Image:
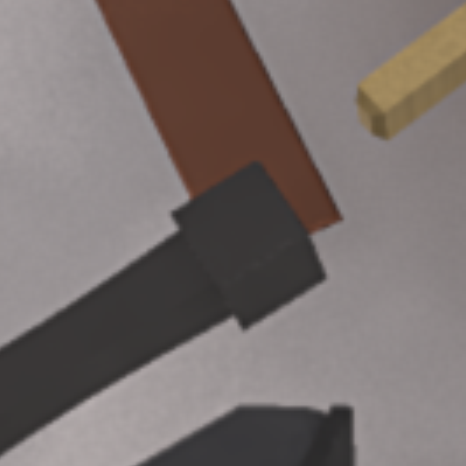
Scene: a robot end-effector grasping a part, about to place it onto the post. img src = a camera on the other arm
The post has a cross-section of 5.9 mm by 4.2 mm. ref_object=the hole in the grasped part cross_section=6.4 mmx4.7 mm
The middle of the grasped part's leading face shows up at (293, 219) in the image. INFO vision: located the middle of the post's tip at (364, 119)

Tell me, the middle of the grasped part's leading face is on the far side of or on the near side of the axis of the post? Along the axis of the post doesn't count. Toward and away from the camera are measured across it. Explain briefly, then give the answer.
Leading end at (293, 219), post at (364, 119)
Gap along the axis ≈ 10.9 mm
Pushed straight on, it lands at (377, 156)
Its miss has a component of 12.0 px to the far side
Scale that way ≈ 2.52 px/mm
Offset = 12.0 / 2.52 = 4.8 mm
Answer: Far side

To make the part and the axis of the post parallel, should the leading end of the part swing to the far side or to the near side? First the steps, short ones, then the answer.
If it were straight, the part would be seen about 79° from end-on
It's seen about 85° from end-on
Its back end leans 85 - 79 = 6° to the far side, so its leading end points to the near side
Answer: Far side

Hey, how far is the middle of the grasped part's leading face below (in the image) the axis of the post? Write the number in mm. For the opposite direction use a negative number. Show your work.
Leading end at (293, 219), post at (364, 119)
Gap along the axis ≈ 10.9 mm
Pushed straight on, it lands at (377, 156)
Its miss has a component of 37.3 px toward the bottom of the picture
Scale that way ≈ 10.02 px/mm
Offset = 37.3 / 10.02 = 3.7 mm
Answer: 3.7

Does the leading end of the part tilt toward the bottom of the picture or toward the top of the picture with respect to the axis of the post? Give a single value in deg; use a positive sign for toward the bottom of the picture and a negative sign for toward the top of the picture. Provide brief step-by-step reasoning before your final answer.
Leading end at (293, 219)
30 mm back along its center line: (32, 381)
If it were straight, that would be at (48, 406)
The difference has a component of 29.3 px toward the top of the picture
At about 10.41 px/mm, that's 29.3 / 10.41 = 2.8 mm
Its back end leans asin(2.8 / 30) = 5° that way, so its leading end points toward the bottom of the picture
Answer: 5

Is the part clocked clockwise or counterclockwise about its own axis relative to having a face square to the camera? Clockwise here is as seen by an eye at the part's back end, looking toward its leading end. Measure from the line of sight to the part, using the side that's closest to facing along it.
Counterclockwise
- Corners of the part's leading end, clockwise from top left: (256, 156), (309, 232), (329, 280), (279, 207)
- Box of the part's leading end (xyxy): [256, 156, 329, 280]
